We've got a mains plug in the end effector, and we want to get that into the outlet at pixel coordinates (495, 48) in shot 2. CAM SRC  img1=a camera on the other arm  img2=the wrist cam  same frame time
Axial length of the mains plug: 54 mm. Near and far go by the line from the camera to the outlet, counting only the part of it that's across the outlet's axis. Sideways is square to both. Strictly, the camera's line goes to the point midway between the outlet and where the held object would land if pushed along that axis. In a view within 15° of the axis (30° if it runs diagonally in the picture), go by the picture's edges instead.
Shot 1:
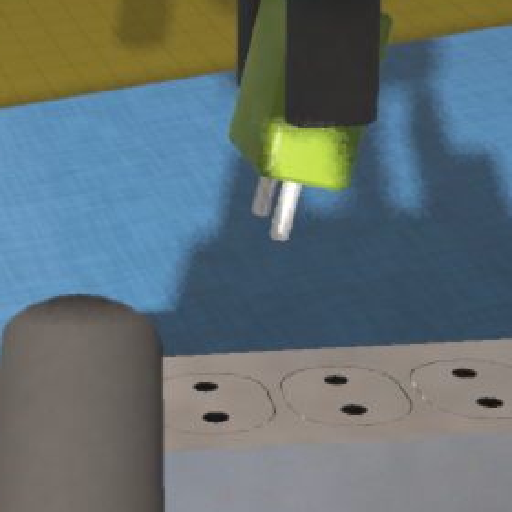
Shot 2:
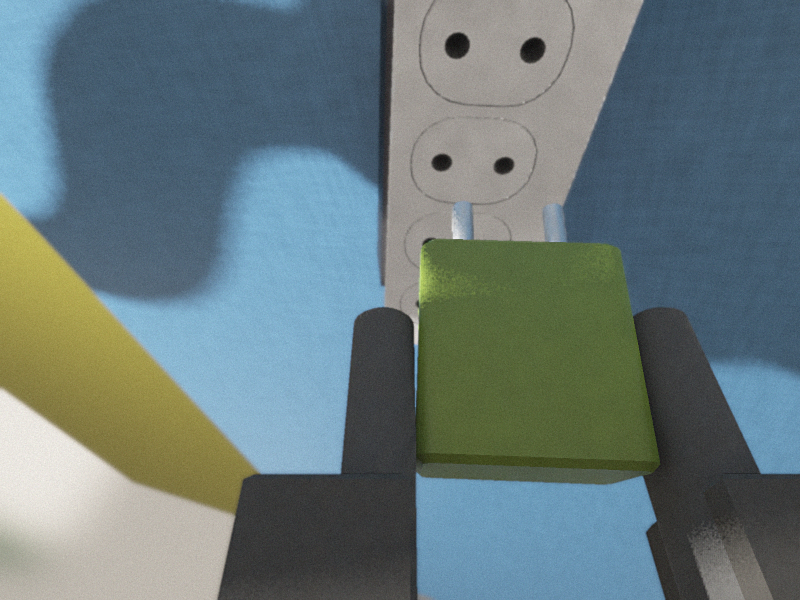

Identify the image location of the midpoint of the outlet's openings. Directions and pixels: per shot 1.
x=210, y=401
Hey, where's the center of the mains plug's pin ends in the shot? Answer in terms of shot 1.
x=268, y=226
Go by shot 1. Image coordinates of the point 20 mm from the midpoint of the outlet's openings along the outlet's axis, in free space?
x=210, y=325
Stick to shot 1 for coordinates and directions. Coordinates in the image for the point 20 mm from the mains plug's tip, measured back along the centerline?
x=289, y=144
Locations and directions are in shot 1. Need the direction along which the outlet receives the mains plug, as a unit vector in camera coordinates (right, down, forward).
[0.02, 0.95, 0.32]
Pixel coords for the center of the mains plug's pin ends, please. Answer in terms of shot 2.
x=507, y=206
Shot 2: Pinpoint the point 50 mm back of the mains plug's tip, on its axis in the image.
x=523, y=447
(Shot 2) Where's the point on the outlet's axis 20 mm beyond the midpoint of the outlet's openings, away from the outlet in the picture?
x=505, y=87
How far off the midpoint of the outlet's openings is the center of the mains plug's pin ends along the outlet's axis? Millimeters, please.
44 mm
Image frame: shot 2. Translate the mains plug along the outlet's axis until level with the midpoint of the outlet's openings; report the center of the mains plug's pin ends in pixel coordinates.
x=485, y=102
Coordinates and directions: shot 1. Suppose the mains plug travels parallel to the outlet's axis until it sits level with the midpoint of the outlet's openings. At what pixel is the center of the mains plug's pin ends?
x=267, y=398
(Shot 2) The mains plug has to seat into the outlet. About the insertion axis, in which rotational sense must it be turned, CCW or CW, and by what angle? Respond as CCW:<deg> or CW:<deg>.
CW:3
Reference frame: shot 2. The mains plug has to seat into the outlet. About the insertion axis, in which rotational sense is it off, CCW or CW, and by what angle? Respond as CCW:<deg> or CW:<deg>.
CCW:3
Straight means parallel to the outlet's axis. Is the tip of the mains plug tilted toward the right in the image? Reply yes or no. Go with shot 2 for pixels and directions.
yes
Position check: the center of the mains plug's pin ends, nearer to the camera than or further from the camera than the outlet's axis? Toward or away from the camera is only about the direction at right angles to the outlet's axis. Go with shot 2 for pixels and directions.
further
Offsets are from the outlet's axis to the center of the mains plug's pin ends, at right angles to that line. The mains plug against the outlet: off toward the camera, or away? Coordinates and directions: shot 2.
away
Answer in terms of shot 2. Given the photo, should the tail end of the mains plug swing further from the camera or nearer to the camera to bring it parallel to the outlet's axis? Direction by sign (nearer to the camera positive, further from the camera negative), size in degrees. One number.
12
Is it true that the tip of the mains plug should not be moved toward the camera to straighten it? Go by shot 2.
Yes
